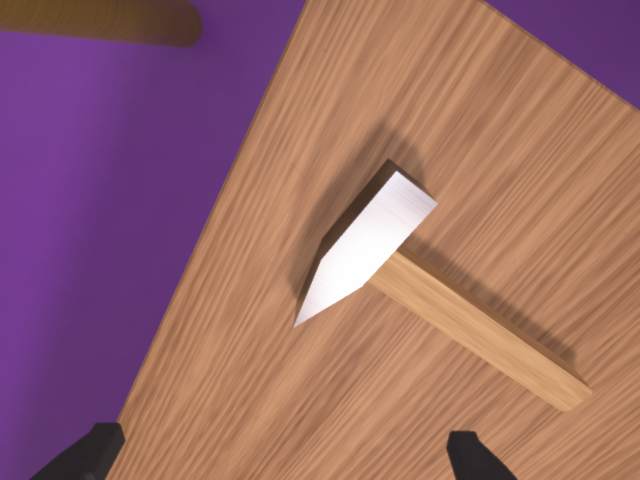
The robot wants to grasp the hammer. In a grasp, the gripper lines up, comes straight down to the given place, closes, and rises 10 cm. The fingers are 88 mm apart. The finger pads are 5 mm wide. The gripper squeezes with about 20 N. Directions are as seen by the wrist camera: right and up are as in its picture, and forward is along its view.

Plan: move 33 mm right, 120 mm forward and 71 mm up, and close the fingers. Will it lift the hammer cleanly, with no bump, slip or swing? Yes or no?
No
